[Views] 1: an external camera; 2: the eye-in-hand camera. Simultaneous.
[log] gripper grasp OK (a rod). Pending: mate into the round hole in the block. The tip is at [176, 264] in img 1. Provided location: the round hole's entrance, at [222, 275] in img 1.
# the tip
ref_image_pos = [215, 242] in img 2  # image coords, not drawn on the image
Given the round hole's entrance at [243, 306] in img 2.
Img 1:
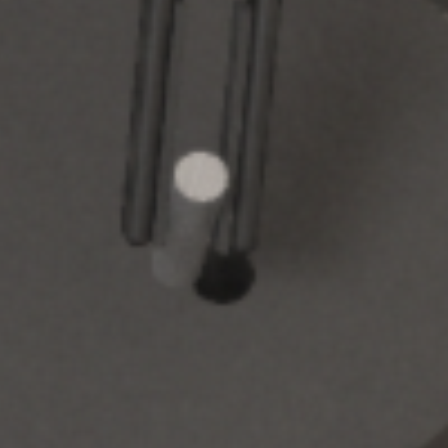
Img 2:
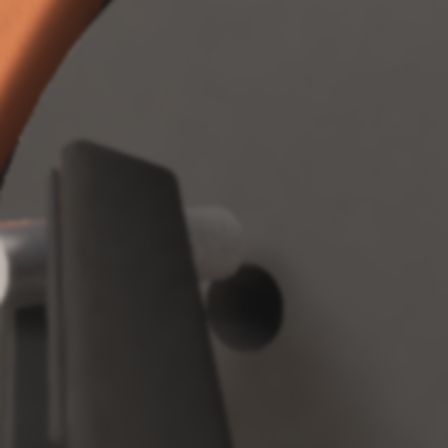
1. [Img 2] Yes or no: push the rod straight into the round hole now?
No. Swing the rod's rear end 3 degrees up in the image and 9 degrees toward the camera, pivoting on its tip. Move the rod 7 mm down in the image and 2 mm away from the camera. Then guide it straight in.
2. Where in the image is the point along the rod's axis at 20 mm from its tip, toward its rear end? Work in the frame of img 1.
[191, 211]
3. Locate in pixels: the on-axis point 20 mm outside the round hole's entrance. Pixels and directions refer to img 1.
[220, 213]
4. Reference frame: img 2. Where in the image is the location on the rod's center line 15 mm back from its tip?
[116, 253]
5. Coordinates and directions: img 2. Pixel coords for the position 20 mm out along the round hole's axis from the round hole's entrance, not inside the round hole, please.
[141, 315]
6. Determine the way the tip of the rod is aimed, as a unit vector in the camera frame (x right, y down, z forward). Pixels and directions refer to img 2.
[0.75, -0.02, 0.66]
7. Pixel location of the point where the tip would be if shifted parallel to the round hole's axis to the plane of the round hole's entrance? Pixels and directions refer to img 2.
[257, 242]
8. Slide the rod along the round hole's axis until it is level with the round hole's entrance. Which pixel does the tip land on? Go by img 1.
[178, 291]
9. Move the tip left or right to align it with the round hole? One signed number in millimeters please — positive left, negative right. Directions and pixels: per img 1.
-7
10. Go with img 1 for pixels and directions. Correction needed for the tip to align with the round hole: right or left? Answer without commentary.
right
